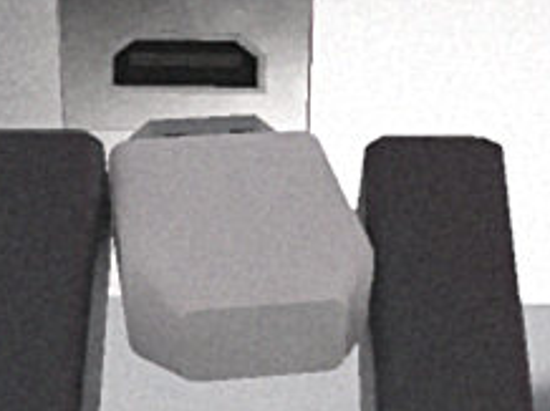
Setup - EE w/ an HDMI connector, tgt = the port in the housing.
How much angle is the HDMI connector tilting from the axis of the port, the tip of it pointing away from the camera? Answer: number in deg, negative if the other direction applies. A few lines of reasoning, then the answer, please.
Tip at (202,137)
30 mm back along its center line: (253,307)
If it were straight, that would be at (189,326)
The difference has a component of 21.5 px nearer to the camera
At about 11.04 px/mm, that's 21.5 / 11.04 = 1.9 mm
Its tail end leans asin(1.9 / 30) = 4° that way, so its tip points further from the camera
Final answer: 4
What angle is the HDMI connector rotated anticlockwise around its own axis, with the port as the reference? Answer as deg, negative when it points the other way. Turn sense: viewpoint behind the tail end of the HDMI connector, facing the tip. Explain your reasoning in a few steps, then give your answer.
Across its tip, its midline runs from (126,142) to (276,133)
Matched to the port, that would run from (126,142) to (276,133)
So it's rolled about 0°
Final answer: 0
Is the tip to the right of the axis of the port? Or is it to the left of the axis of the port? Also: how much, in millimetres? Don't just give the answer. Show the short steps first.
Tip at (202,137), port at (185,63)
Gap along the axis ≈ 13.3 mm
Pushed straight in, it lands at (206,76)
Its miss has a component of 22.2 px to the right
Scale that way ≈ 9.92 px/mm
Offset = 22.2 / 9.92 = 2.2 mm
Final answer: 2.2 mm right
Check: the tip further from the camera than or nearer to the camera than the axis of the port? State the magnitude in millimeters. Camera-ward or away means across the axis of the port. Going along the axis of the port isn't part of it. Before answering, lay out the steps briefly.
Tip at (202,137), port at (185,63)
Gap along the axis ≈ 13.3 mm
Pushed straight in, it lands at (206,76)
Its miss has a component of 10.8 px further from the camera
Scale that way ≈ 8.98 px/mm
Offset = 10.8 / 8.98 = 1.2 mm
Final answer: 1.2 mm further
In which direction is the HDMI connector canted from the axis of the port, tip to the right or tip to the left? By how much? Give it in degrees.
9° left
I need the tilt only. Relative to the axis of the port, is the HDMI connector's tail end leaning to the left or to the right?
Right
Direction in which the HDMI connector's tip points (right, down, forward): [-0.16, -0.45, 0.88]
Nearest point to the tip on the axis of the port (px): (179,124)
